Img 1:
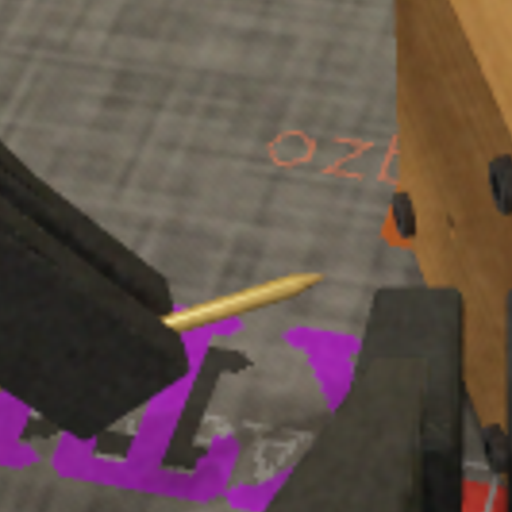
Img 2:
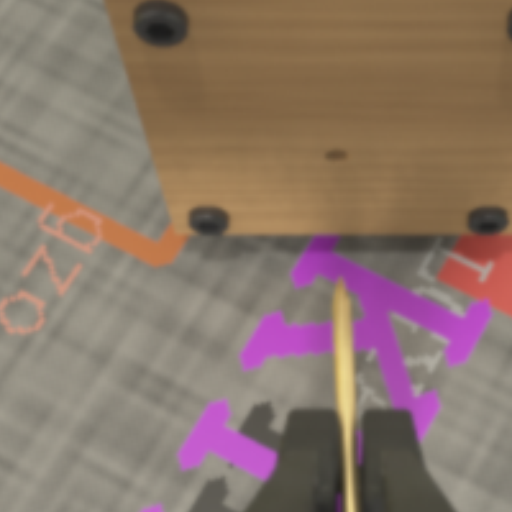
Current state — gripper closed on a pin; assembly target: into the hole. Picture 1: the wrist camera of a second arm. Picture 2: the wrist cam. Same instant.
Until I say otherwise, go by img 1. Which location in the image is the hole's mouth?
[451, 227]
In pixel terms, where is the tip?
[324, 276]
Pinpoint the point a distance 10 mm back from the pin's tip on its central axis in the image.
[240, 303]
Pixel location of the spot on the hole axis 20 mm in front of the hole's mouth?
[281, 262]
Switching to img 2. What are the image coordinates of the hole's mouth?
[336, 156]
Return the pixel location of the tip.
[340, 276]
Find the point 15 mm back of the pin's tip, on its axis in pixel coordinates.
[345, 391]
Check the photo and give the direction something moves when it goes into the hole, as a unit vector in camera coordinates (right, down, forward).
[0.00, -0.96, 0.29]
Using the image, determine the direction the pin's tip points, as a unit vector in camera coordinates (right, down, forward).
[-0.04, -0.98, 0.19]
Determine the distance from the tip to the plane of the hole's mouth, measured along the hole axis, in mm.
15.3
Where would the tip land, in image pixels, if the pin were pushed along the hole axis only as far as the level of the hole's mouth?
[340, 169]
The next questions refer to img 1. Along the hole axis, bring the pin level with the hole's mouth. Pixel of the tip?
[452, 249]
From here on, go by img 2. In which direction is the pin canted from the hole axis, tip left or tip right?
left
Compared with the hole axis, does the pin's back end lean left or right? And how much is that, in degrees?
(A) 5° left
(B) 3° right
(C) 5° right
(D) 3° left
B
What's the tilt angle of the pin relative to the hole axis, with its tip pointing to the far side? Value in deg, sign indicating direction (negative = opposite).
-6
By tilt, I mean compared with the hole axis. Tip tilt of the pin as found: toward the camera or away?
As found, the tip is tilted 6° toward the camera.
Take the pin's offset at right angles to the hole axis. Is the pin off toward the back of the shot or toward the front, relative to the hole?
Toward the back
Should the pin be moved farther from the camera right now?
No
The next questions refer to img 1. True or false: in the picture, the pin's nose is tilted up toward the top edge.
True
